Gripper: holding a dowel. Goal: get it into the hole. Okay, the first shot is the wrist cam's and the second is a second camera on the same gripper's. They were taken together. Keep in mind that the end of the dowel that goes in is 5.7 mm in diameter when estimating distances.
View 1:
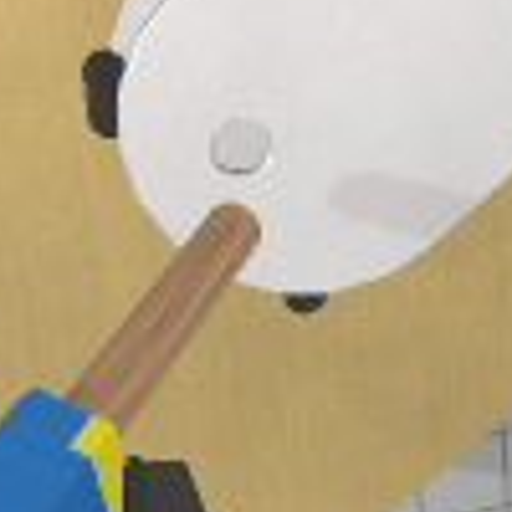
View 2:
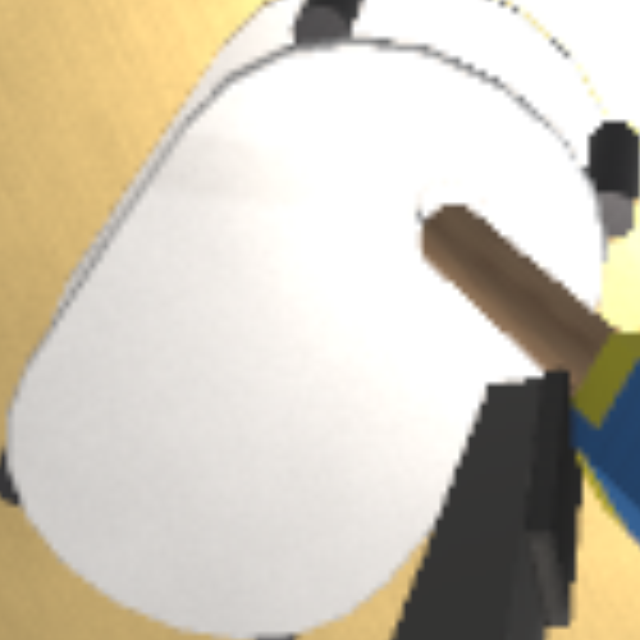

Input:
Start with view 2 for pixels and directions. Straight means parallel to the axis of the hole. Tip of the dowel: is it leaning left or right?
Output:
Left.
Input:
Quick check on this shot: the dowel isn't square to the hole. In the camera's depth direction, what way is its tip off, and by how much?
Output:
Away from the camera, 17°
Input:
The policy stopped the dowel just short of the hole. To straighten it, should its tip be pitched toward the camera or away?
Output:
Its tip should be pitched toward the camera.
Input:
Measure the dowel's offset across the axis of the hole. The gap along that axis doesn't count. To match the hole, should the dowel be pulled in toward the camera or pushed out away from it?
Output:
Pushed out
